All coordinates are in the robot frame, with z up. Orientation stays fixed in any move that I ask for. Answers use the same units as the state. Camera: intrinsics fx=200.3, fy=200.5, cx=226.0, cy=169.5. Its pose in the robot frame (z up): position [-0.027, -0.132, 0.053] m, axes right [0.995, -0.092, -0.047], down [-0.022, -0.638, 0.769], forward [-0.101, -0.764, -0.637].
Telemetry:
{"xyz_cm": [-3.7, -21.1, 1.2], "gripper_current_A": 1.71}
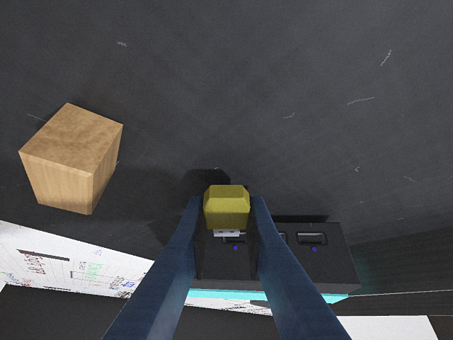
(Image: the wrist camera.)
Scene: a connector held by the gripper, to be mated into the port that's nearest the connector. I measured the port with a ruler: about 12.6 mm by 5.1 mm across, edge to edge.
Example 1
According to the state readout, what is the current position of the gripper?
[-3.7, -21.1, 1.2]

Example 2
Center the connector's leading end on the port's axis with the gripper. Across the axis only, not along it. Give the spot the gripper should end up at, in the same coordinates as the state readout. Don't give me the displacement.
[-3.3, -21.1, 1.2]
